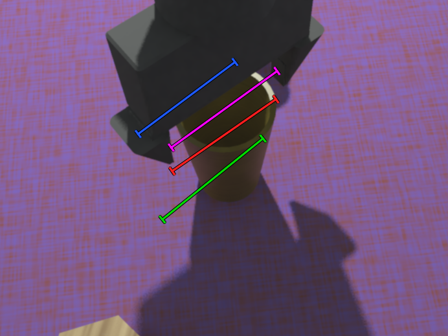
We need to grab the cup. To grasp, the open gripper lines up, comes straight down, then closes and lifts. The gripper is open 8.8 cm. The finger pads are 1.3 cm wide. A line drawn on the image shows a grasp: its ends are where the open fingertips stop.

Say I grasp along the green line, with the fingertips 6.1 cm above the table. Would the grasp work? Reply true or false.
false
